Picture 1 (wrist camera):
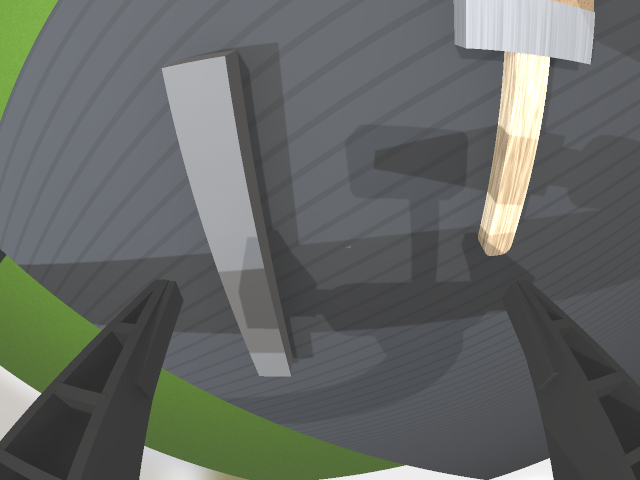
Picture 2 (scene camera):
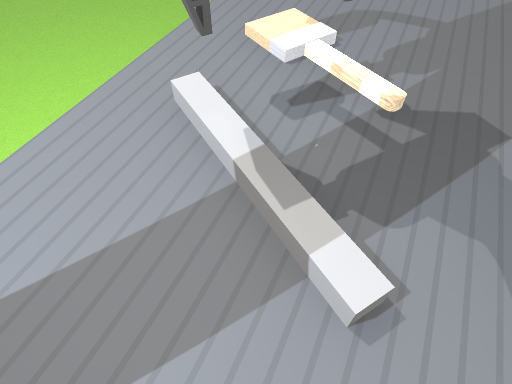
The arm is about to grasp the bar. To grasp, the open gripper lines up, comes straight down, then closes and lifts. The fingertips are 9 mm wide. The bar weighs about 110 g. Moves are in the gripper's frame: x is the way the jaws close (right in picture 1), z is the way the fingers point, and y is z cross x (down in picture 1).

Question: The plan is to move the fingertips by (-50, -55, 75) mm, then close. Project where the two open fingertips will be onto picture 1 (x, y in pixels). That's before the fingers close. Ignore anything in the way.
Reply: (116, 73) and (347, 53)

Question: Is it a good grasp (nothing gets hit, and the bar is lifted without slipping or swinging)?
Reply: Yes

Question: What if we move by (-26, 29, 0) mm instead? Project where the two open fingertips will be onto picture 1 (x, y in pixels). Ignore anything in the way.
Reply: (141, 337) and (411, 346)
